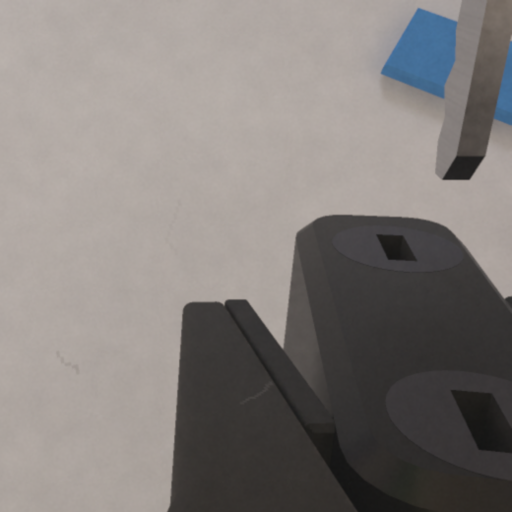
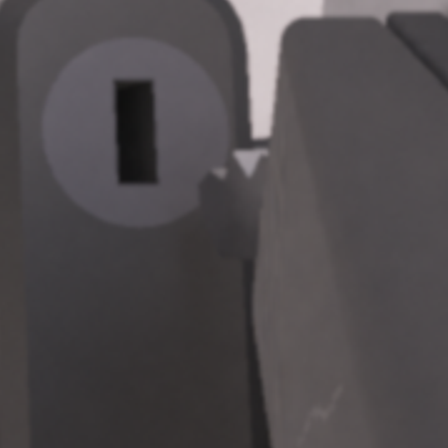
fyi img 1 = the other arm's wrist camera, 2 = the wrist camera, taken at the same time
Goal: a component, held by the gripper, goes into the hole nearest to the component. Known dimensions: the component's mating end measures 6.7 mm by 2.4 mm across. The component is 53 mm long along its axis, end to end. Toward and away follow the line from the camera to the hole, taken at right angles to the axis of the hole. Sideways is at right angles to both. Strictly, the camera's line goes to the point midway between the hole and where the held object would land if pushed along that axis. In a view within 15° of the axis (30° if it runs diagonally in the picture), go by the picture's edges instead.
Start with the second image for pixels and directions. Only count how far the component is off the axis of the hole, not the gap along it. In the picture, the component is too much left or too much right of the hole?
Too much right
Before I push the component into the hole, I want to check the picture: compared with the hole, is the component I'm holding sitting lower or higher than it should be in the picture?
lower
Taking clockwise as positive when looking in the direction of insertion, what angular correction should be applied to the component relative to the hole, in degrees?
3°
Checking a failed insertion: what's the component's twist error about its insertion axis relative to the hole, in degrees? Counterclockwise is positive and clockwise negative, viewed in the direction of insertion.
3°
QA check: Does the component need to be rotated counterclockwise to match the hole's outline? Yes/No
No
